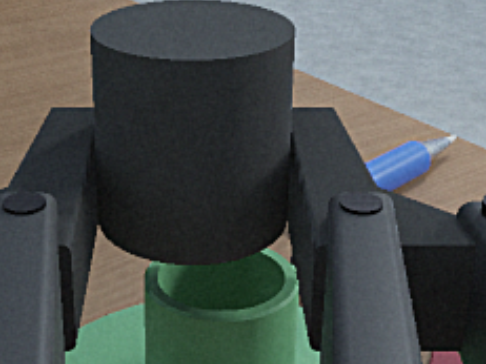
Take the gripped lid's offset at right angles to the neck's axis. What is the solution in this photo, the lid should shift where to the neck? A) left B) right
B
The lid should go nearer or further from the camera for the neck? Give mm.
Further, 1 mm.
